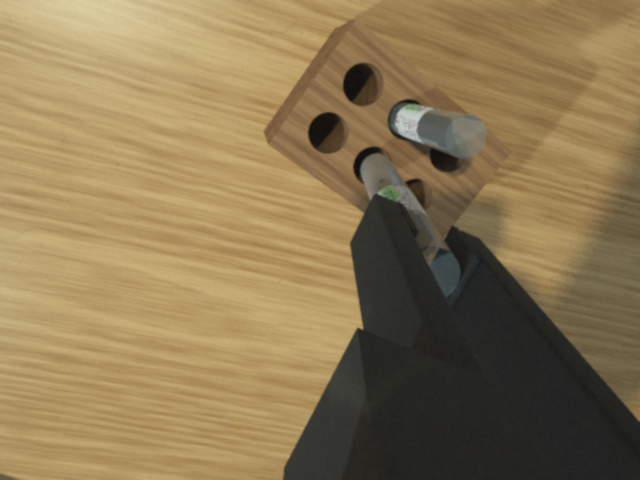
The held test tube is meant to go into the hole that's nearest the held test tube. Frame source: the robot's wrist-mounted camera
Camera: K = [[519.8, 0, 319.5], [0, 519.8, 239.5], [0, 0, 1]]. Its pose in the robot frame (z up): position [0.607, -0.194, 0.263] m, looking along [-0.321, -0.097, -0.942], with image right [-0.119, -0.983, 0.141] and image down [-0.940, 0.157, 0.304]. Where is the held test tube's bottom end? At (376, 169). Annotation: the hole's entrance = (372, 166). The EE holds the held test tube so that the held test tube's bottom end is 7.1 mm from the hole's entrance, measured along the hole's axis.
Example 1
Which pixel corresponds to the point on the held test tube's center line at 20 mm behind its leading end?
(382, 180)
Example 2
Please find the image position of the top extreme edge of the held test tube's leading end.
(377, 154)
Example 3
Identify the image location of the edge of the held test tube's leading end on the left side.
(362, 169)
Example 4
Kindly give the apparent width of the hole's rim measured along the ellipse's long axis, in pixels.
40
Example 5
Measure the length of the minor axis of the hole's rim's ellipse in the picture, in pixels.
38
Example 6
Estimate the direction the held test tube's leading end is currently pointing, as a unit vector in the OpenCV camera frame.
[0.00, -0.33, 0.94]
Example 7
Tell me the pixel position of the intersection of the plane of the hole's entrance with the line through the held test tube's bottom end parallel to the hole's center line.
(372, 166)
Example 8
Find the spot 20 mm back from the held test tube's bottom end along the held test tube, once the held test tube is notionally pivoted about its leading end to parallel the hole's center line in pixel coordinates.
(389, 178)
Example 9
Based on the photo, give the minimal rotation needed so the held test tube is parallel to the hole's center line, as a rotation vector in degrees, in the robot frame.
[8, 1, 0]
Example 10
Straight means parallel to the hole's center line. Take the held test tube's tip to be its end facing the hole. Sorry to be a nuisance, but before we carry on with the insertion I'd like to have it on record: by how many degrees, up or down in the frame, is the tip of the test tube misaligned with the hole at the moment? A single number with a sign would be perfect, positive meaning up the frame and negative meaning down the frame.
+1.7°
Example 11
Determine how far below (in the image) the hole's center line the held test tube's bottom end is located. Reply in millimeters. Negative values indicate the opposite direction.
0.0
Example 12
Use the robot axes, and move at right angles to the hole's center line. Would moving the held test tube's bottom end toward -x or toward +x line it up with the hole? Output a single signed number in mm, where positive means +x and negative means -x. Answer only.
-0.1
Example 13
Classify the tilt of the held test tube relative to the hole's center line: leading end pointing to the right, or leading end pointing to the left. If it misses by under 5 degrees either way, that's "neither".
right
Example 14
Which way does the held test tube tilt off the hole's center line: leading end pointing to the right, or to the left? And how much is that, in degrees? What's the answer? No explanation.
8.1 degrees right
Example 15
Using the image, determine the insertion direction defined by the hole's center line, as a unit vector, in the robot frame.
[0.00, 0.00, -1.00]
